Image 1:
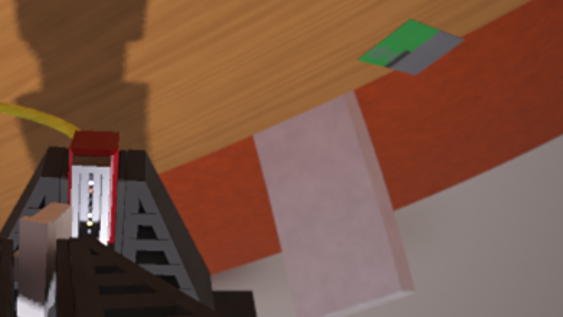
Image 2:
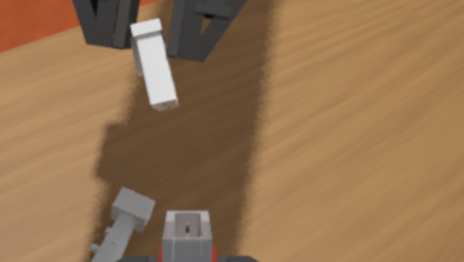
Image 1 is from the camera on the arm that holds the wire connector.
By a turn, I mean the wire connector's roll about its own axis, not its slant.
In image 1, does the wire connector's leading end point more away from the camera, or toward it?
Away
